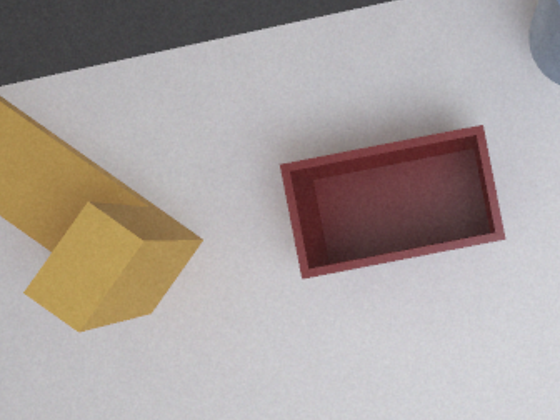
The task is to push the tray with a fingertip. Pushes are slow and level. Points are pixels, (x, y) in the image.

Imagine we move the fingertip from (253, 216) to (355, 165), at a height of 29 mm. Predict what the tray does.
It slides, and turns clockwise by about 20° (seen from above).
